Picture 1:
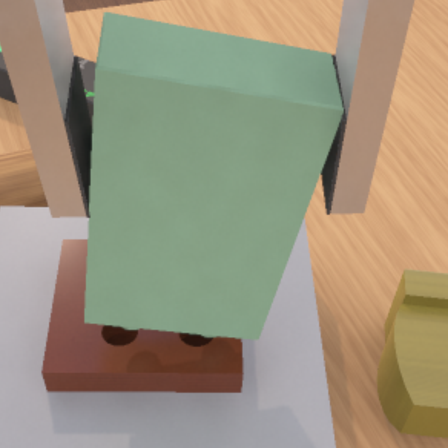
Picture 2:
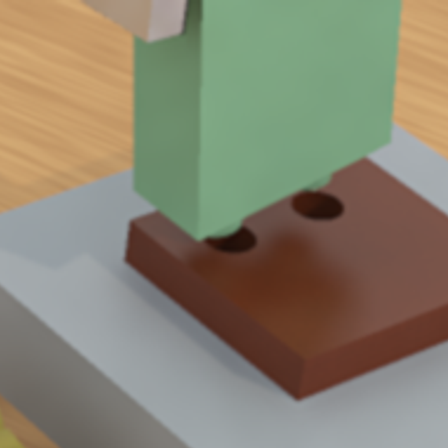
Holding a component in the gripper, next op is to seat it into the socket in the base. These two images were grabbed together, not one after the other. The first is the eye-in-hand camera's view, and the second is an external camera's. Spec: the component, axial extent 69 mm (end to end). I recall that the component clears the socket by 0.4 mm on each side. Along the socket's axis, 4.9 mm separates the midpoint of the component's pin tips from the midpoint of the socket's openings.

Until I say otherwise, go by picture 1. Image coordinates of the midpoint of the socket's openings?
(158, 332)
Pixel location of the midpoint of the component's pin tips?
(170, 321)
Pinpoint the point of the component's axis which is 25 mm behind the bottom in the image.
(184, 249)
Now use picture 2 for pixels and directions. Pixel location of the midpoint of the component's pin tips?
(261, 200)
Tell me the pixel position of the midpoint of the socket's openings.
(274, 221)
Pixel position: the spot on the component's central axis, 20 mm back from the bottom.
(265, 100)
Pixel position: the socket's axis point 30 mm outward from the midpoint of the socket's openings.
(301, 63)
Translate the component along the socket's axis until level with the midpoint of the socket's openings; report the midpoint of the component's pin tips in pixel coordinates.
(257, 224)
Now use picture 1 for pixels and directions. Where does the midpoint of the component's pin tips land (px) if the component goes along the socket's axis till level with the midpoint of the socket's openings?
(170, 334)
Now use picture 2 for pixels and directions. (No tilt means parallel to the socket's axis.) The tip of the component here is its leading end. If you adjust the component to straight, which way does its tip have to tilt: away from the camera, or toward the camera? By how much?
Toward the camera, 6 degrees
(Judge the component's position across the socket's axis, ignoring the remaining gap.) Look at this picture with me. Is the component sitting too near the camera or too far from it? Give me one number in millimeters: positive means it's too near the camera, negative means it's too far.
+1.7 mm
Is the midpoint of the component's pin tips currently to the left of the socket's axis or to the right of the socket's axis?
Left
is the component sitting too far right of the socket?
no
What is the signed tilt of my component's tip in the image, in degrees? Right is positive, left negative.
6°
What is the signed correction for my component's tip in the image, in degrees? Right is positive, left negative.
-6°
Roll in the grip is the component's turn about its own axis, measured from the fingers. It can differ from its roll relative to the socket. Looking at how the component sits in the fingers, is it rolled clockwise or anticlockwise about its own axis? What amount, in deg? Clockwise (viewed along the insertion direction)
0 degrees
